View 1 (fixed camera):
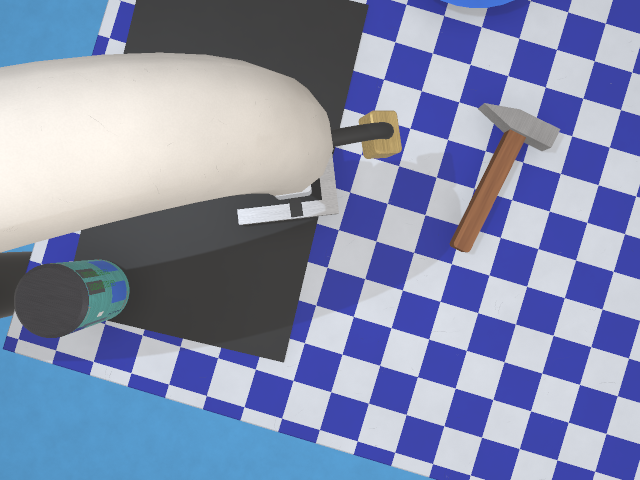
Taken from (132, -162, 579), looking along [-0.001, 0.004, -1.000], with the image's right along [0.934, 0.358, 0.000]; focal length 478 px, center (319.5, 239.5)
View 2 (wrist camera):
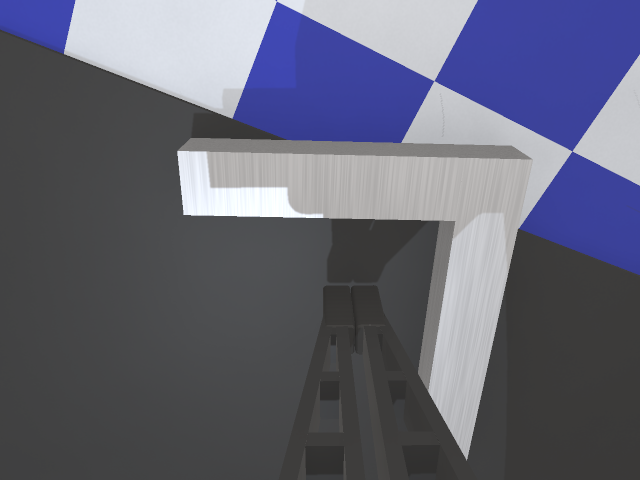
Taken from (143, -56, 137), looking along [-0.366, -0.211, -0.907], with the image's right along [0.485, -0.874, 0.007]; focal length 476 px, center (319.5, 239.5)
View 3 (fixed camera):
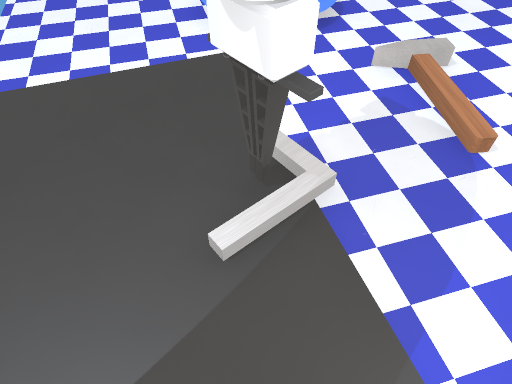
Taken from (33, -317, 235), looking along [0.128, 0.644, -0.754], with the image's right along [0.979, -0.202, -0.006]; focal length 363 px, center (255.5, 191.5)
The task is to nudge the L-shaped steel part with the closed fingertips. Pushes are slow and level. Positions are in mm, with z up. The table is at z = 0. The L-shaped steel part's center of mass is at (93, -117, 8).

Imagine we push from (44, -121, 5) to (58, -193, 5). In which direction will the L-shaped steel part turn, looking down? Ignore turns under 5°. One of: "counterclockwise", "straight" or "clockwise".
counterclockwise
